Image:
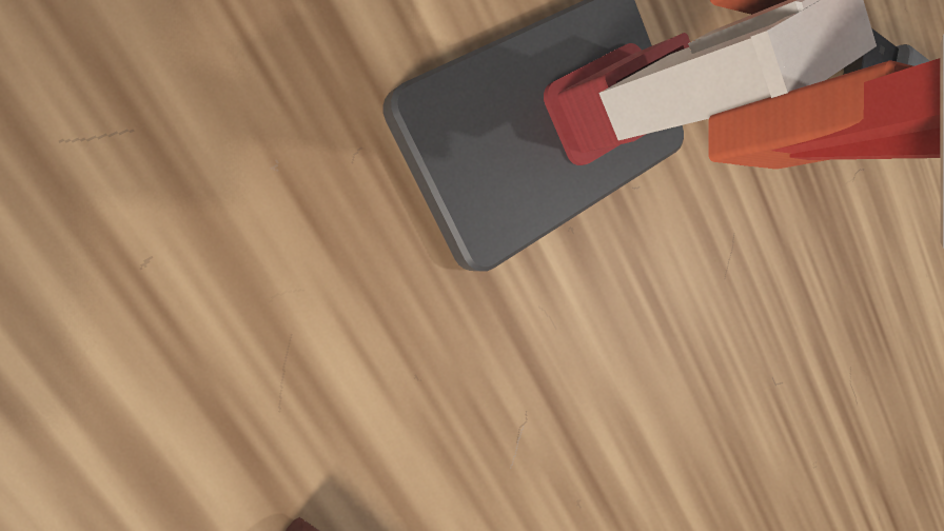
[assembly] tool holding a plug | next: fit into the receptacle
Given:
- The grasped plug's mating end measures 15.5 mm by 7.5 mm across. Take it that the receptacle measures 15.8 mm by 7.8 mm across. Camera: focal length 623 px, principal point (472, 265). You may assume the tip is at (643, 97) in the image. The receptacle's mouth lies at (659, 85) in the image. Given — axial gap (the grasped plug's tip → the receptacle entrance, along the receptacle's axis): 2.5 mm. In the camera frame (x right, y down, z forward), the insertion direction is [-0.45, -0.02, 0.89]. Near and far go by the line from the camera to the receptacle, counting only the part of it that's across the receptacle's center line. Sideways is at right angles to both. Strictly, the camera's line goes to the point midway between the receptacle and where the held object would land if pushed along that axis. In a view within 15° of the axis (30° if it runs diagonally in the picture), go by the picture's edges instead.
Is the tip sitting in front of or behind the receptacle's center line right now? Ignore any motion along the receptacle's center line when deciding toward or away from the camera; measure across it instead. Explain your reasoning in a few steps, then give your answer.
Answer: Tip at (643, 97), receptacle at (659, 85)
Gap along the axis ≈ 2.5 mm
Pushed straight in, it lands at (632, 100)
Its miss has a component of 30.3 px toward the viewer
Scale that way ≈ 4.85 px/mm
Offset = 30.3 / 4.85 = 6.2 mm
Answer: In front
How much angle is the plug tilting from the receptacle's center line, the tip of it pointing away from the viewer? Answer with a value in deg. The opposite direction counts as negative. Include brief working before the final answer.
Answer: Tip at (643, 97)
20 mm back along its center line: (755, 61)
If it were straight, that would be at (755, 61)
The difference has a component of 0.1 px toward the viewer
At about 5.58 px/mm, that's 0.1 / 5.58 = 0.0 mm
Its back end leans asin(0.0 / 20) = 0° that way
Answer: 0
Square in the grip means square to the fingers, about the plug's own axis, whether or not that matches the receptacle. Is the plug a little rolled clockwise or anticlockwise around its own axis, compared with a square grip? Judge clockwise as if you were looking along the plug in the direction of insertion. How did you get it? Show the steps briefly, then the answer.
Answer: Across its tip, its midline runs from (634, 73) to (652, 119)
Square in the fingers, that would run from (644, 72) to (642, 121)
So it's rolled about 31° anticlockwise
Answer: Anticlockwise
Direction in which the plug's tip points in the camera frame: [-0.45, -0.02, 0.89]
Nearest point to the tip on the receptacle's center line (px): (670, 82)
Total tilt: 0°
